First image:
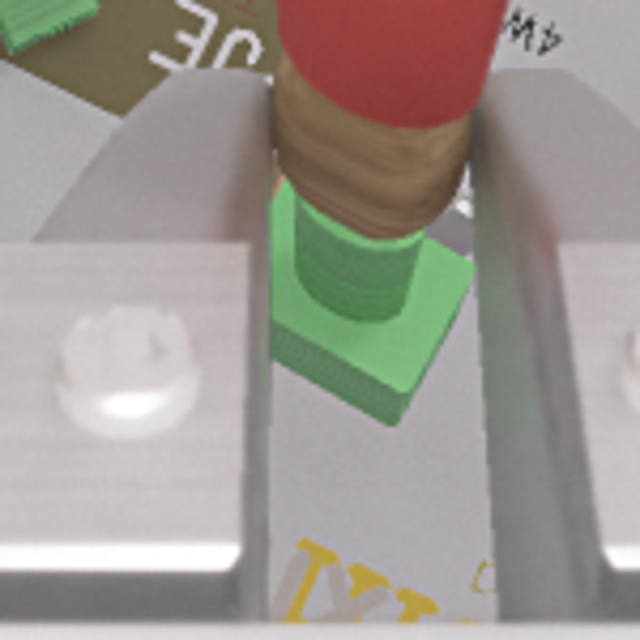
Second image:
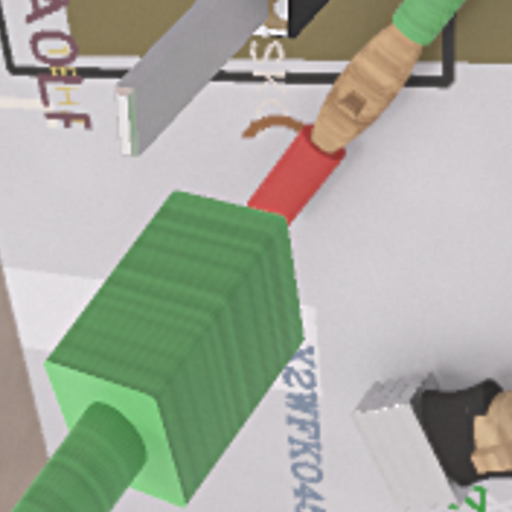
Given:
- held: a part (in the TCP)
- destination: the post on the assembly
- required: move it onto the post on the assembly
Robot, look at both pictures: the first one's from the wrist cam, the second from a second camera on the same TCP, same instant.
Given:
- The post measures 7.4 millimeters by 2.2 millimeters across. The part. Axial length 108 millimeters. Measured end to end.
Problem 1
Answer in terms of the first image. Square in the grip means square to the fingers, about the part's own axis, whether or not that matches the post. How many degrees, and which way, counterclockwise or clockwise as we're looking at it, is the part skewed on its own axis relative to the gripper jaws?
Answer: 29.7 degrees clockwise
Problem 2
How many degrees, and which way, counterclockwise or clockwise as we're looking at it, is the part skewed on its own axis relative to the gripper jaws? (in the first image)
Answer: 29.7 degrees clockwise
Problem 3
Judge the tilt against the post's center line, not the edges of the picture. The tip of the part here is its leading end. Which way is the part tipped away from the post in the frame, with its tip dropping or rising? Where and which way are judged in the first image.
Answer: dropping
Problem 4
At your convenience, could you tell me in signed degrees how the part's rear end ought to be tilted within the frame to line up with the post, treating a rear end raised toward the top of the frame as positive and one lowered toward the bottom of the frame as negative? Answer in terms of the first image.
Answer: -10.8°
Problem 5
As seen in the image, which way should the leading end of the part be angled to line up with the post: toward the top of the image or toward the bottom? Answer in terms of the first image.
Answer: top
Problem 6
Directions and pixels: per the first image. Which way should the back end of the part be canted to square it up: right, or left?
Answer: It should be canted right.
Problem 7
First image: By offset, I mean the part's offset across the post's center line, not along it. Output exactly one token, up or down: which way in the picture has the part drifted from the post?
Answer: down
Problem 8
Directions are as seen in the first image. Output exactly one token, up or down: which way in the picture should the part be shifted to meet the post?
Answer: up
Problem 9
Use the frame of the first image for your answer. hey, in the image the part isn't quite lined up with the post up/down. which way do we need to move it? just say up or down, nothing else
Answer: up
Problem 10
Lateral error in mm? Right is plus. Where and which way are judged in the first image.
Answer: -15.2 mm
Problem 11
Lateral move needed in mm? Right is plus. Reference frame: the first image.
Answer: 15.2 mm
